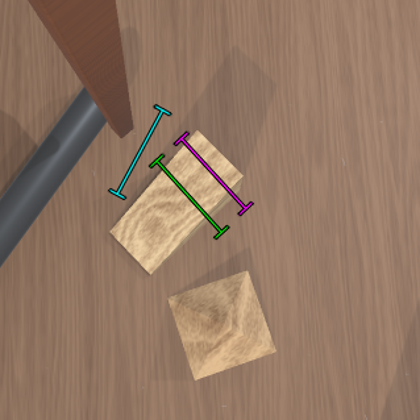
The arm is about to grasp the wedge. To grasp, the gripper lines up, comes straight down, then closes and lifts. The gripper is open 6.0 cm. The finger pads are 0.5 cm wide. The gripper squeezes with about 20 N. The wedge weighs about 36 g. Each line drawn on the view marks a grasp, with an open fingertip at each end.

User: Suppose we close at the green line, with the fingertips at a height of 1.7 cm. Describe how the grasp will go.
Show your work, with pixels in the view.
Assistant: Open fingertips: [156, 160] and [221, 232]
Way in: clear.
The fingers overlap it by 1.0 cm from their tips.
Width at the pads: 3.7 cm
Once gripped, the pads press on it head-on.
Weight: about 36 g
Center of mass: [186, 195], 0.1 cm horizontally from the middle of where it's gripped
The pads can hold that.
Answer: It's held firmly, and lifts cleanly.
